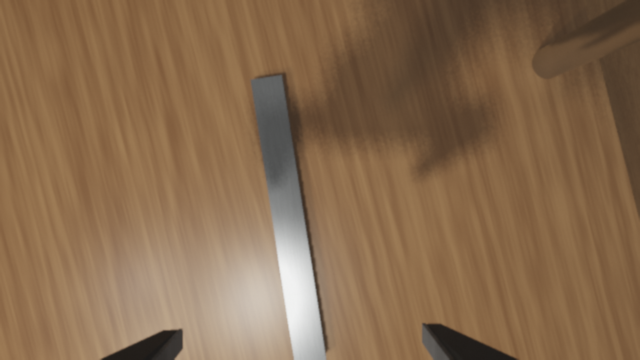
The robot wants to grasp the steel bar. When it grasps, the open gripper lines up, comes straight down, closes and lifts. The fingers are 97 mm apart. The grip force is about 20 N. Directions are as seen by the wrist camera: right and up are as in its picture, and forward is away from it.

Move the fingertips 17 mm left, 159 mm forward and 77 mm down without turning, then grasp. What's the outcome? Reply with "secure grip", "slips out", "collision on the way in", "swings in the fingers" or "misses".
swings in the fingers

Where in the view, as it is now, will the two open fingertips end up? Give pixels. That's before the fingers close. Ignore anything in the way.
(233, 348) and (348, 345)

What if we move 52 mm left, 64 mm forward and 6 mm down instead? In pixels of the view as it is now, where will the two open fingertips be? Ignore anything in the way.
(134, 300) and (302, 296)

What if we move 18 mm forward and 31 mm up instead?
(198, 253) and (411, 249)

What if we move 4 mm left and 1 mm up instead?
(172, 335) and (410, 330)
